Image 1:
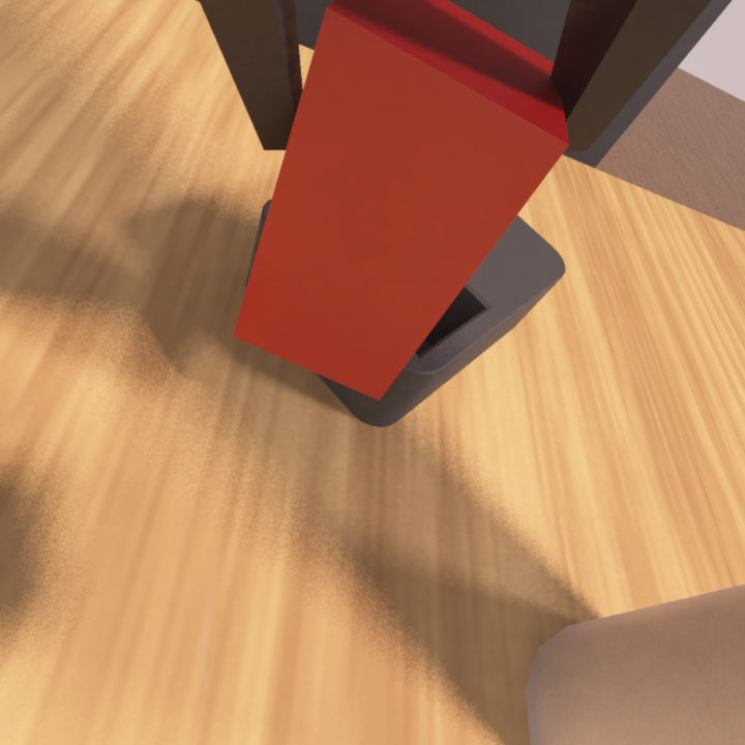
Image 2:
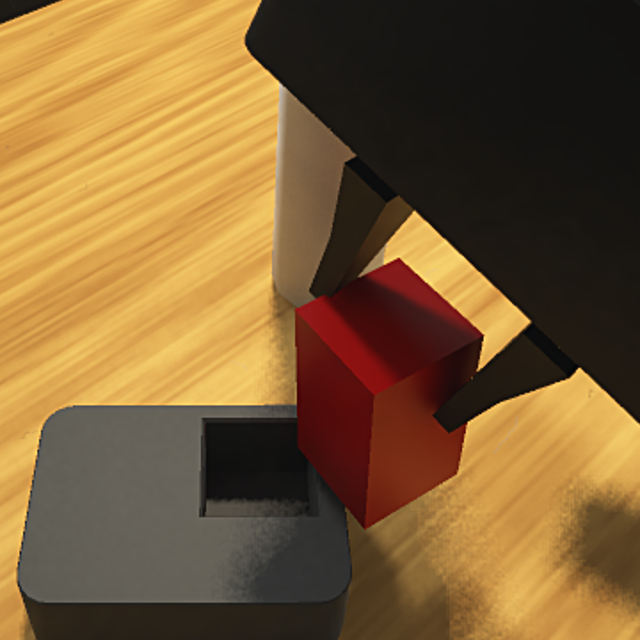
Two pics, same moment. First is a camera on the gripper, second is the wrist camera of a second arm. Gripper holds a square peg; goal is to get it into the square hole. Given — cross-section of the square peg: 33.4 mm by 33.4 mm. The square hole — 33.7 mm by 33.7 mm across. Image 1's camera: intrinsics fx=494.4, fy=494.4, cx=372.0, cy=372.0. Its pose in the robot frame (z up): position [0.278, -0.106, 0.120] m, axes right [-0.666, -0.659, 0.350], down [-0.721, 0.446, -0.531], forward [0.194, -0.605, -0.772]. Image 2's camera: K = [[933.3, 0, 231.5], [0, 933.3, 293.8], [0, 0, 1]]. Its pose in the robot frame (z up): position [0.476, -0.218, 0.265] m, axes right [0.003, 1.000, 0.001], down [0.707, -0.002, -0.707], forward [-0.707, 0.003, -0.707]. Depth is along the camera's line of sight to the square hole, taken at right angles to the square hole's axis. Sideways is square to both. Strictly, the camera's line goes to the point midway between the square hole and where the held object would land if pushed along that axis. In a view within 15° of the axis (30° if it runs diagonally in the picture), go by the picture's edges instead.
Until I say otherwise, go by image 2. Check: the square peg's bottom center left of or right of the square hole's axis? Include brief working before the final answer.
Bottom at x=376, y=460, square hole at x=259, y=465
Gap along the axis ≈ 4.7 mm
Pushed straight in, it lands at x=374, y=469
Its miss has a component of 114.5 px right
Scale that way ≈ 3.35 px/mm
Offset = 114.5 / 3.35 = 34.2 mm
Answer: right
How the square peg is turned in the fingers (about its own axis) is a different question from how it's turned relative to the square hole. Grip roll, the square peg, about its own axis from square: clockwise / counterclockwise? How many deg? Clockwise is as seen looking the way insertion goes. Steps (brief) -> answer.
Across its bottom, its midline runs from x=330, y=487 to x=420, y=434
Square in the fingers, that would run from x=339, y=496 to x=411, y=426
So it's rolled about 14° clockwise
Answer: 14 deg clockwise
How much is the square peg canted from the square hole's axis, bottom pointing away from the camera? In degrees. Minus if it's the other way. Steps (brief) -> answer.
If it were straight, the square peg would be seen about 36° from end-on
It's seen about 34° from end-on
Its back end leans 36 - 34 = 2° towards the camera, so its bottom points away from the camera
Answer: 2
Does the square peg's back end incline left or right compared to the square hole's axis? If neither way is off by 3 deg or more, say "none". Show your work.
Bottom at x=376, y=460
50 mm back along its center line: x=385, y=350
If it were straight, that would be at x=397, y=348
The difference has a component of 12.4 px left
At about 3.92 px/mm, that's 12.4 / 3.92 = 3.2 mm
Its back end leans asin(3.2 / 50) = 4° that way, so its bottom points right
Answer: left
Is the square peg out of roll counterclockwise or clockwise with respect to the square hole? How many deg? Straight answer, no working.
31 deg counterclockwise
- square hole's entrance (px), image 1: x=414, y=286
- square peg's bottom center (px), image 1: x=328, y=318
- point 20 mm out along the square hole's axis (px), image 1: x=447, y=232
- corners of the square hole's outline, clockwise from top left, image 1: x=333, y=264, x=410, y=230, x=488, y=305, x=419, y=354
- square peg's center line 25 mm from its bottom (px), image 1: x=369, y=235
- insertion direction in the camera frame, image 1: [-0.35, 0.53, 0.77]
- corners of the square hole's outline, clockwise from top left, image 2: x=204, y=420, x=312, y=420, x=319, y=514, x=202, y=514
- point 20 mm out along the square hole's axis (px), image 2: x=261, y=425
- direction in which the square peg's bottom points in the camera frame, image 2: [0.07, 0.70, 0.72]
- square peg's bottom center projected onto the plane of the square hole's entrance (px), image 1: x=322, y=330
